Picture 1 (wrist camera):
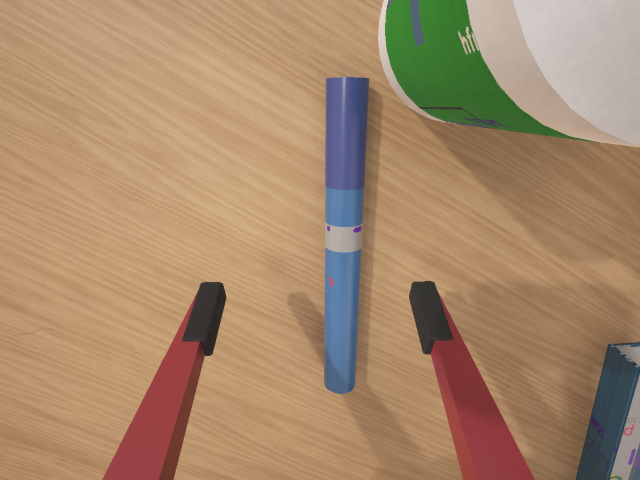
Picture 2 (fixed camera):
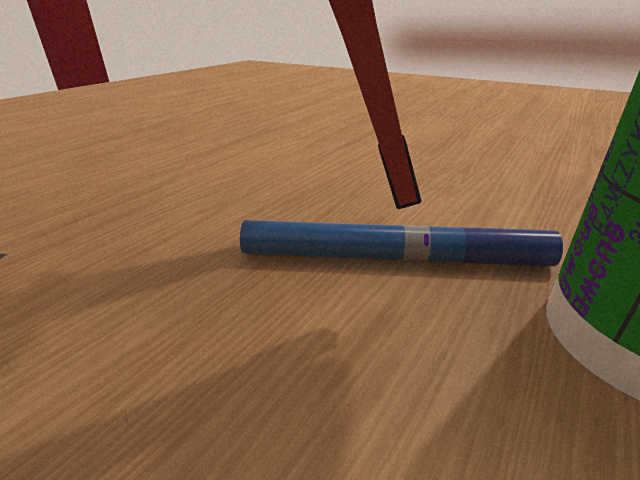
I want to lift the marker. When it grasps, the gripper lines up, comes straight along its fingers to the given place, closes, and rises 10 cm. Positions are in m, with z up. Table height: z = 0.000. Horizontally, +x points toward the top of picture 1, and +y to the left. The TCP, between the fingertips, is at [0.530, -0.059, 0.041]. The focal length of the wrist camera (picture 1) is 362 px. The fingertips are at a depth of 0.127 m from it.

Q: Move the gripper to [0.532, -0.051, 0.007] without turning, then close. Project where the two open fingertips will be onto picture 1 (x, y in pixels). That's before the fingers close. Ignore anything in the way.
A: [225, 249] and [373, 248]

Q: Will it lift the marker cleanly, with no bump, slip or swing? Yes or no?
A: Yes

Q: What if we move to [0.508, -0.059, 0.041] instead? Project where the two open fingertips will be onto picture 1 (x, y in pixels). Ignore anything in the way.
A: [230, 341] and [405, 340]

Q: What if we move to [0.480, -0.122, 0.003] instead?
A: [378, 341] and [508, 340]

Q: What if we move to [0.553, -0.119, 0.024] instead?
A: [391, 211] and [563, 211]

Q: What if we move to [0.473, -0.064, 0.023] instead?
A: [257, 382] and [400, 381]

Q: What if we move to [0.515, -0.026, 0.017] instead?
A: [165, 293] and [317, 292]
